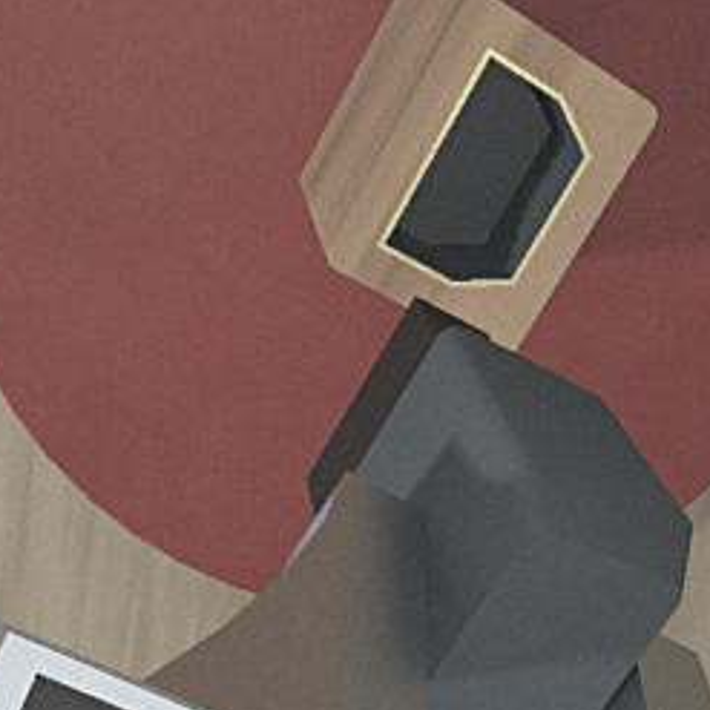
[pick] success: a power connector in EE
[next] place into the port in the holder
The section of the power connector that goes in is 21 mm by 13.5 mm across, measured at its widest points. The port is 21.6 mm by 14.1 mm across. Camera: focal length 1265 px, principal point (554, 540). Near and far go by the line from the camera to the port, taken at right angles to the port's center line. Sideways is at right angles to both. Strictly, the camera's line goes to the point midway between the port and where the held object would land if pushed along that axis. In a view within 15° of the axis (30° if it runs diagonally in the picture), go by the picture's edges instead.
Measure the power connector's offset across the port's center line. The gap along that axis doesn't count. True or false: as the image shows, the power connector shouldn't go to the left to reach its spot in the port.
True
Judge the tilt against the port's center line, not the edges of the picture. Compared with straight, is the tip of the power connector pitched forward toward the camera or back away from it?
The tip is pitched forward toward the camera.
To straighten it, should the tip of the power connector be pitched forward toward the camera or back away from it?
The tip should be pitched back away from the camera.
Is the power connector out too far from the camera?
Yes
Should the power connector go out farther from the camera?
No
